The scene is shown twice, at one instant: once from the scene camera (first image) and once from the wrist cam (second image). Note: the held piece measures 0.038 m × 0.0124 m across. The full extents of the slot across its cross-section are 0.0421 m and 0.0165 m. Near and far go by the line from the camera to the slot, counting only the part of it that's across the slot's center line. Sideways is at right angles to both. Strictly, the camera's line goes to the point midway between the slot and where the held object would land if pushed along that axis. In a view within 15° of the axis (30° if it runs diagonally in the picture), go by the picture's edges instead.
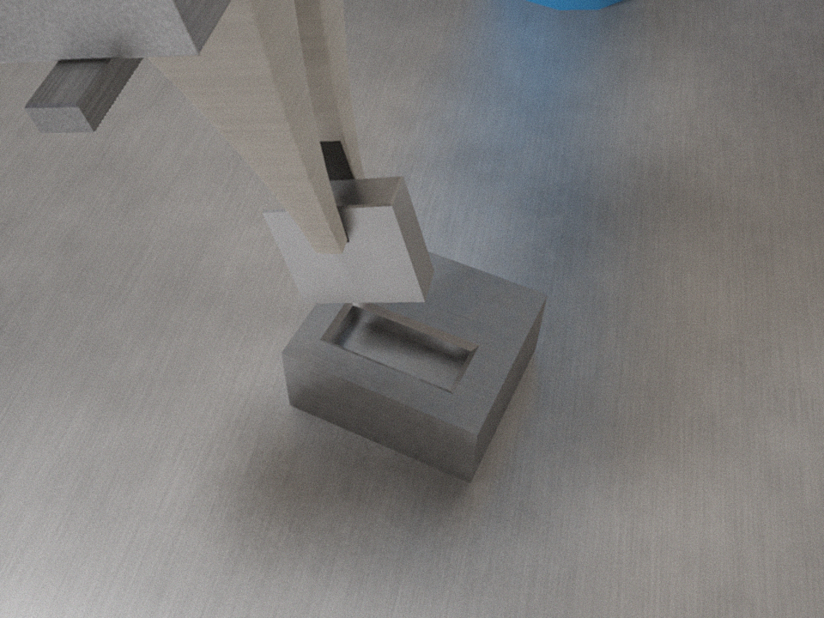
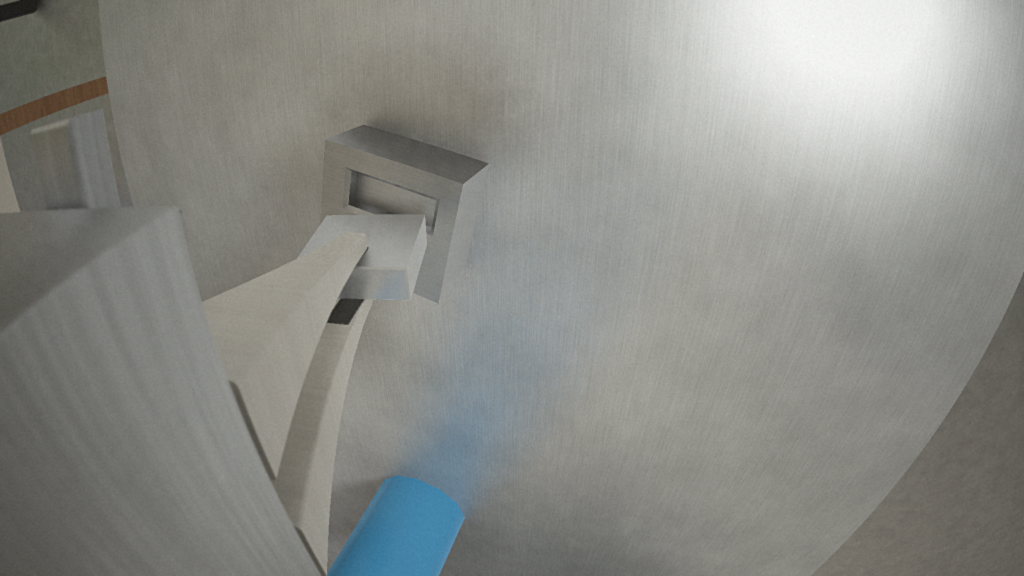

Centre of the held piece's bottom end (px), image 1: (369, 289)
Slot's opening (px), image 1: (399, 342)
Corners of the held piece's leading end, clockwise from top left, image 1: (319, 277), (432, 274), (424, 302), (307, 303)
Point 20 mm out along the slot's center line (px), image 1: (400, 302)
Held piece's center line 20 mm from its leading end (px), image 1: (349, 238)
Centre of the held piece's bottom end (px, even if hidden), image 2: (376, 228)
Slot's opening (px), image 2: (387, 204)
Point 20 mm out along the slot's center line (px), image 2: (361, 222)
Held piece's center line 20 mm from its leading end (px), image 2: (362, 256)
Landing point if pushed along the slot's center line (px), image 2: (406, 206)
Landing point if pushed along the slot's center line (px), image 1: (371, 337)
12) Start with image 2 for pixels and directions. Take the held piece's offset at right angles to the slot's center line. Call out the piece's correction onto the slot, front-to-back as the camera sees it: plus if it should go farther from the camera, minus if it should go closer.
+7.5 mm
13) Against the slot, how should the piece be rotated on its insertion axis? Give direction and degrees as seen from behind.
Clockwise 12°
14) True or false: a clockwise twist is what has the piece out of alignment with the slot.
False
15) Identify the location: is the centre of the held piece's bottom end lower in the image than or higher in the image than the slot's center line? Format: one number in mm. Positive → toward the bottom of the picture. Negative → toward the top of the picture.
5.5
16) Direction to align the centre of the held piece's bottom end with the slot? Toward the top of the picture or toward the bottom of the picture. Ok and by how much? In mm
5.5 mm up
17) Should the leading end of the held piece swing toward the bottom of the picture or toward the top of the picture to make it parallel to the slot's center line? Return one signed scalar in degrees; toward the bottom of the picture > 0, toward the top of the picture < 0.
13
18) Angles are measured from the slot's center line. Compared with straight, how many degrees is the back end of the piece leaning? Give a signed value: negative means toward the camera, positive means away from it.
-11°
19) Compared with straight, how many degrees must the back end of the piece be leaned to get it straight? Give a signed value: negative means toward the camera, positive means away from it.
+11°
